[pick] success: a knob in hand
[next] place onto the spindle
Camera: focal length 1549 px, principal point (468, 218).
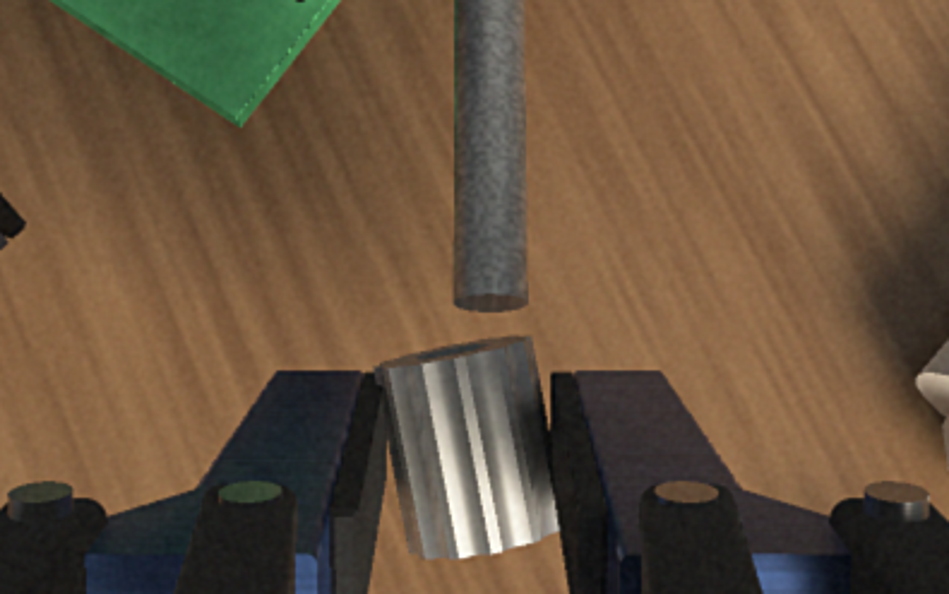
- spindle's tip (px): (490, 303)
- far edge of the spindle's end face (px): (490, 312)
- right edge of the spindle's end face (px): (528, 303)
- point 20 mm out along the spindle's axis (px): (491, 509)
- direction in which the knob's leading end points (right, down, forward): [-0.19, -0.98, -0.01]
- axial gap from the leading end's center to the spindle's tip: 4.2 mm
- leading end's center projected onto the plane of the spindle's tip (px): (452, 310)
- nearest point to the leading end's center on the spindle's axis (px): (490, 345)
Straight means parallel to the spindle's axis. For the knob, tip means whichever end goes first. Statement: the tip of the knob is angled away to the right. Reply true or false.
false
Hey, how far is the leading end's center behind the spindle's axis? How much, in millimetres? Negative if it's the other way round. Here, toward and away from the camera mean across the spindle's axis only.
2.7
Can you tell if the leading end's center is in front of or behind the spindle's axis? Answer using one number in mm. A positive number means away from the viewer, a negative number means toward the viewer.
2.7
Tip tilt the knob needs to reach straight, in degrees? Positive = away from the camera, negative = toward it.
+18°
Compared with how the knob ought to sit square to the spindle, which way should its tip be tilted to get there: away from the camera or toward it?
Away from the camera
